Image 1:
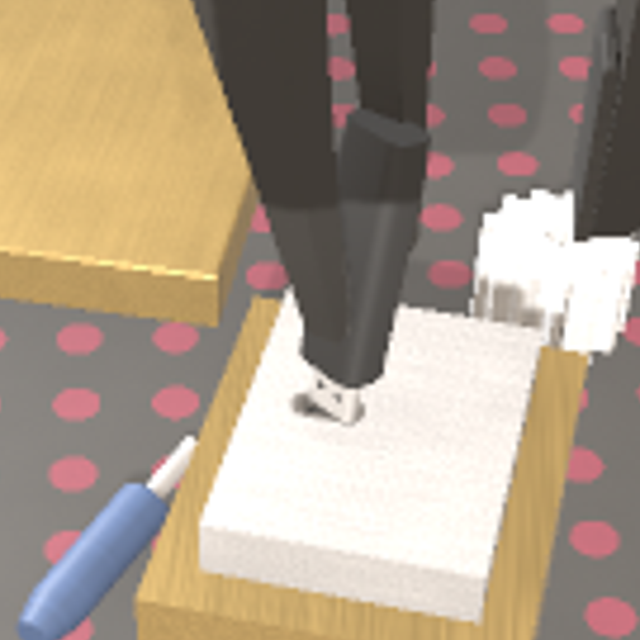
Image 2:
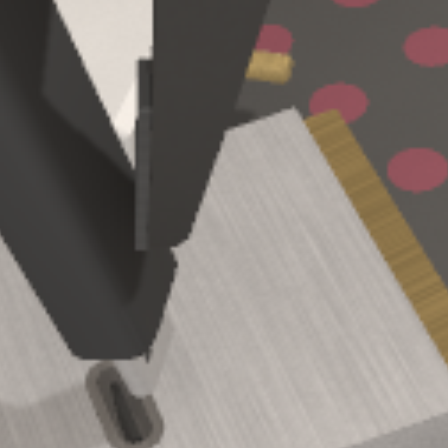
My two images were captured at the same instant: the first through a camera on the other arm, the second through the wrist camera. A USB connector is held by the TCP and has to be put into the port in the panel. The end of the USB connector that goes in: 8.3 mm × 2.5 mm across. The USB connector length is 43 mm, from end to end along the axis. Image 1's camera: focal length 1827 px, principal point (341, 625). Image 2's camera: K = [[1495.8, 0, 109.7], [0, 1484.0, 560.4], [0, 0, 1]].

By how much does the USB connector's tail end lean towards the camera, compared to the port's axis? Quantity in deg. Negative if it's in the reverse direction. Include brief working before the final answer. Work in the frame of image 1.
If it were straight, the USB connector would be seen about 47° from end-on
It's seen about 58° from end-on
Its tail end leans 58 - 47 = 11° away from the camera, so its leading end points towards the camera
So: -11
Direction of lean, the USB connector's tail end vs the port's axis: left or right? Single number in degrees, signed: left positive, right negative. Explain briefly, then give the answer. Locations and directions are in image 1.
Leading end at (331, 408)
30 mm back along its center line: (370, 218)
If it were straight, that would be at (339, 237)
The difference has a component of 30.7 px right
At about 7.69 px/mm, that's 30.7 / 7.69 = 4.0 mm
Its tail end leans asin(4.0 / 30) = 8° that way, so its leading end points left
So: -8
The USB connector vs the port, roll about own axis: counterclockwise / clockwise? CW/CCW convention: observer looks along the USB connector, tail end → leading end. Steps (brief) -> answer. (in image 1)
Across its leading end, its midline runs from (311, 394) to (351, 423)
Matched to the port, that would run from (303, 401) to (359, 416)
So it's rolled about 34° clockwise
So: clockwise
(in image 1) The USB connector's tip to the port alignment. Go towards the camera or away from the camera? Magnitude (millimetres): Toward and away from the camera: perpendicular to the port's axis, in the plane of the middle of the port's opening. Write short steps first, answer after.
Image 1: leading end at (331, 408), port at (328, 407)
Image 2: leading end at (152, 360), port at (124, 404)
Let g be the gap along the axis, d the offset away from image 1's camera, and s the offset to the right in image 1
s ≈ 0.5 mm
In image 1 it looks -0.1 mm out along the axis: 0.73 g + 0.68 d = -0.1
In image 2 it looks 3.2 mm across the axis (right is positive): -0.94 d - 0.34 s = 3.2
Solving: g = 3.2 mm, d = -3.6 mm
So: 3.6 mm away
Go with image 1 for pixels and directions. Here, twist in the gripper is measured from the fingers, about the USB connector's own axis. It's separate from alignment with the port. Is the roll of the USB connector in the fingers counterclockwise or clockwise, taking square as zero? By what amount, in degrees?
16 deg clockwise
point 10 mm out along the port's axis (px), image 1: (330, 355)
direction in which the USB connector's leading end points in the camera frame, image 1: [-0.17, 0.76, 0.63]
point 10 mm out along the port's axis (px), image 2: (108, 332)
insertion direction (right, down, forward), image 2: [0.14, 0.50, 0.85]
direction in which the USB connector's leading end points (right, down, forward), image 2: [0.35, 0.50, 0.79]
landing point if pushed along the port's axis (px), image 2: (156, 382)
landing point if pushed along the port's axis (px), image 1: (331, 425)
